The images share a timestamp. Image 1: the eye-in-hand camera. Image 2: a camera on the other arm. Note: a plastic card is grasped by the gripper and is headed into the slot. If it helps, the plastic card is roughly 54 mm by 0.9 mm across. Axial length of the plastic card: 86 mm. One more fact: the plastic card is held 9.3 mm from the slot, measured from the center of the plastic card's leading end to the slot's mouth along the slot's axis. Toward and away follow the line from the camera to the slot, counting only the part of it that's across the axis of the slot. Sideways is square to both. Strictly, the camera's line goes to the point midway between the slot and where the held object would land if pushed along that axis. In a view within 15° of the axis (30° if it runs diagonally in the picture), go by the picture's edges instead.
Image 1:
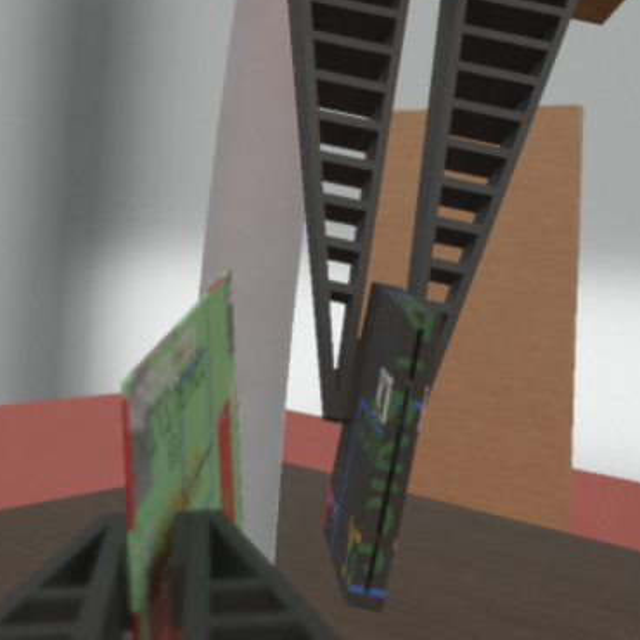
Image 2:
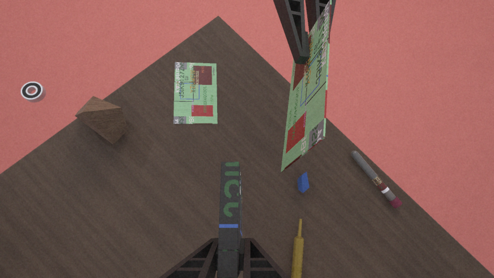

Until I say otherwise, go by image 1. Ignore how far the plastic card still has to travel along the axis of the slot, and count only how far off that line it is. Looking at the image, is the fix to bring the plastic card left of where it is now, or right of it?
The fix is to bring it right.
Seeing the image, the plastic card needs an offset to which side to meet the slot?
The right
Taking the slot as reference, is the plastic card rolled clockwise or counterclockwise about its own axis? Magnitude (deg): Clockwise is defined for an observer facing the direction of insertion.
counterclockwise, 14°
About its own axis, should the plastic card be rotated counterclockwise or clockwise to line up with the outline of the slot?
clockwise
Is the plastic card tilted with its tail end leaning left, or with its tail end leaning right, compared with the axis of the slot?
left
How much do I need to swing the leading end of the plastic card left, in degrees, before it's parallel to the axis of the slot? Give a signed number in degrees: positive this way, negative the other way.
9
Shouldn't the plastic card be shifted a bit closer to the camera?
No
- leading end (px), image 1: (235, 409)
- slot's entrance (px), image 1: (393, 460)
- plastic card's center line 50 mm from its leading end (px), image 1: (190, 503)
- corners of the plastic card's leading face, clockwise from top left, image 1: (227, 277), (231, 277), (243, 541), (239, 541)
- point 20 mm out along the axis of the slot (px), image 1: (412, 492)
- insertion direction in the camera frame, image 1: [-0.01, 0.01, 1.00]
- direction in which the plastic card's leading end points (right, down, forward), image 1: [0.15, -0.03, 0.99]
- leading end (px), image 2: (299, 157)
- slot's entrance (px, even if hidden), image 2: (233, 178)
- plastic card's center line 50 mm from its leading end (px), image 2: (306, 78)
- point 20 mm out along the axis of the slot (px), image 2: (234, 142)
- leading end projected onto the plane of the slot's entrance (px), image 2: (300, 175)
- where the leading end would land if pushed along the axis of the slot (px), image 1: (234, 398)
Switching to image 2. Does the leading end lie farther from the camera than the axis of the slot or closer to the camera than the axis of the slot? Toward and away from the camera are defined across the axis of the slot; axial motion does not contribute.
closer
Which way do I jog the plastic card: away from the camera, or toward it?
away
